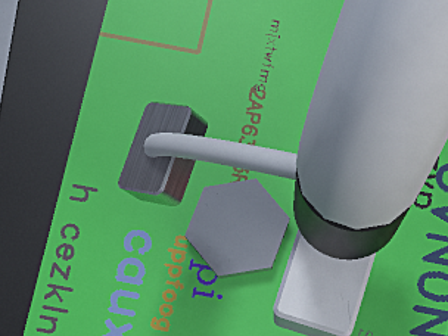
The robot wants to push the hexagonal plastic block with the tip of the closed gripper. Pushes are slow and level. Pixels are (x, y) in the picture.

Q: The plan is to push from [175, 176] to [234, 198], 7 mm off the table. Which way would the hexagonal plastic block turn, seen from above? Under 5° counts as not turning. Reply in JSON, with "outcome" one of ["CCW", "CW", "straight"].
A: {"outcome": "CW"}
